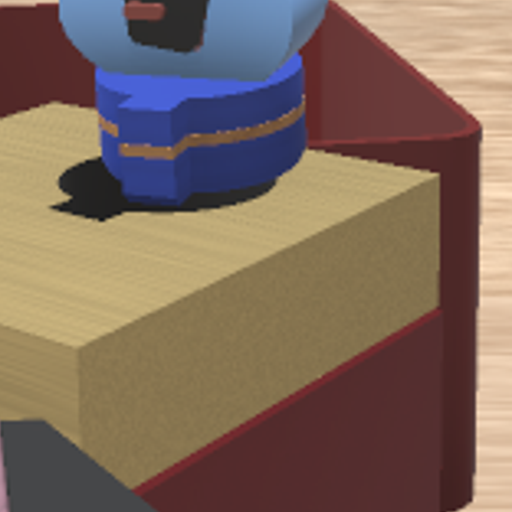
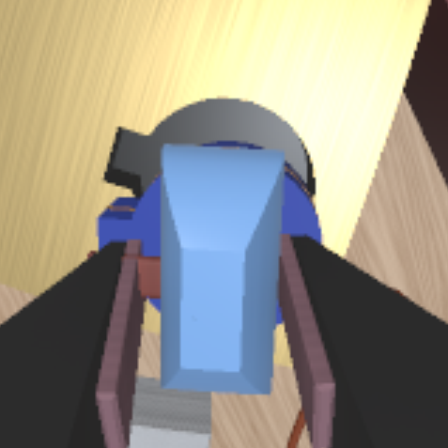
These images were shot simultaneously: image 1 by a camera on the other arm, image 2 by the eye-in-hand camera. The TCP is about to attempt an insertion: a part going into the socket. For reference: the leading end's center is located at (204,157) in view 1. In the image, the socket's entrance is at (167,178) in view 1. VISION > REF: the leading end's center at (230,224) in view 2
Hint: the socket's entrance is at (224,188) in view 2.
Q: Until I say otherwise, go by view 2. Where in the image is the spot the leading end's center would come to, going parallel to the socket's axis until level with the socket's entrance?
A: (230,218)

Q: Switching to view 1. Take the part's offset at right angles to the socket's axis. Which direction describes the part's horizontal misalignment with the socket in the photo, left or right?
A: Right

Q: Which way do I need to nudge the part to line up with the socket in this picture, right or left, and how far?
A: Left, 5.5 mm

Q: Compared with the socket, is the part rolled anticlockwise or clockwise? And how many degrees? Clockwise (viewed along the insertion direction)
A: anticlockwise, 15°

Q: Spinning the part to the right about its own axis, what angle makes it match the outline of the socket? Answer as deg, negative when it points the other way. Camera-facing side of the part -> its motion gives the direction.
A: -15

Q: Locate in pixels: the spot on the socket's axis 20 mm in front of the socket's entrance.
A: (164,48)

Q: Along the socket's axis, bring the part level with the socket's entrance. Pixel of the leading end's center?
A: (204,180)

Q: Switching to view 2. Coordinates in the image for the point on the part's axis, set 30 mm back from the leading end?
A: (216,290)

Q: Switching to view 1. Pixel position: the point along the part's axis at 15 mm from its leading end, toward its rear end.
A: (197,60)

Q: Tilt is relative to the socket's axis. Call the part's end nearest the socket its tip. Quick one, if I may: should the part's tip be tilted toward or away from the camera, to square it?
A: Toward

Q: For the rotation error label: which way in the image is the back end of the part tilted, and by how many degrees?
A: Left, 3°

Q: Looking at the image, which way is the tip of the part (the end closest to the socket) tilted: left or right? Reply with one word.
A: right

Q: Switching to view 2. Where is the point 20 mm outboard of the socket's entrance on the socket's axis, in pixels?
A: (225,223)

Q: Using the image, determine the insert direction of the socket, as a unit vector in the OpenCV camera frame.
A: [-0.08, -0.10, 0.99]

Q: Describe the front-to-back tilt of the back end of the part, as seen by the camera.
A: Leaning toward the camera

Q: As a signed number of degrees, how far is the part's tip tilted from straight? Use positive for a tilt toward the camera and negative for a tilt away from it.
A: -2°
